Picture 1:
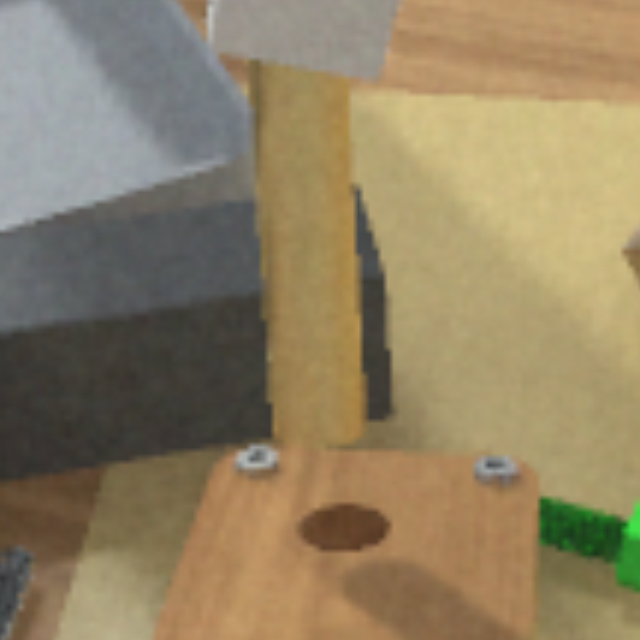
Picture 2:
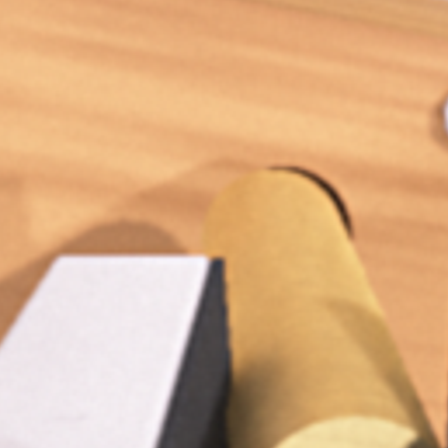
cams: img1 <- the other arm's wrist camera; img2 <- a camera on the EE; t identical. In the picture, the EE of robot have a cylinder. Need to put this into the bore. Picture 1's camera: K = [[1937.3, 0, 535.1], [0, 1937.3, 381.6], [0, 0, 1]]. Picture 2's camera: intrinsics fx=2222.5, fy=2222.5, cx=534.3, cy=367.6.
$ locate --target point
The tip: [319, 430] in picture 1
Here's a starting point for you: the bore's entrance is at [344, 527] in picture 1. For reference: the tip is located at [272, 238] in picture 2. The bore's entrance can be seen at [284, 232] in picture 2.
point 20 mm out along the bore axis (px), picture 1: [340, 377]
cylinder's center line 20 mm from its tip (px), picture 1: [309, 266]
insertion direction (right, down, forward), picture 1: [-0.02, 0.89, 0.45]
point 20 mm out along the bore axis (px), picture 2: [278, 292]
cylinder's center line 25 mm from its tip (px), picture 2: [294, 315]
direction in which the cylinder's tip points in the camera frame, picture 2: [-0.17, -0.26, 0.95]
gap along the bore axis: 13.6 mm
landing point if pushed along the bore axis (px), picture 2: [277, 201]
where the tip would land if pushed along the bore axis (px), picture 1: [322, 531]
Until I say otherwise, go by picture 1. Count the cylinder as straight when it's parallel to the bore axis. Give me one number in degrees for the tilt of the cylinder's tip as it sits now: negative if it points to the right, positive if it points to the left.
-2°
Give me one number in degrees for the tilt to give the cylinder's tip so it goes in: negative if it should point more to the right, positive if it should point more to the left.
+2°
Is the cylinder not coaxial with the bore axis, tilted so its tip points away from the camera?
no
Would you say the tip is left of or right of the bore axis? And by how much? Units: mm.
2.5 mm left
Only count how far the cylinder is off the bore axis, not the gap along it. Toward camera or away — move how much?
0.7 mm away from the camera.
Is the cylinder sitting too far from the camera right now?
No
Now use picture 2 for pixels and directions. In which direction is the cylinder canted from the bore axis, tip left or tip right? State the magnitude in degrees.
5° left
